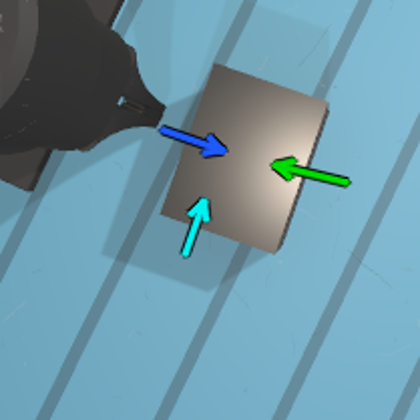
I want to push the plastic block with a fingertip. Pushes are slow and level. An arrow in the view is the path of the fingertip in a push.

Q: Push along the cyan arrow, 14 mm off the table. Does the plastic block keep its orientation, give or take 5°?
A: No
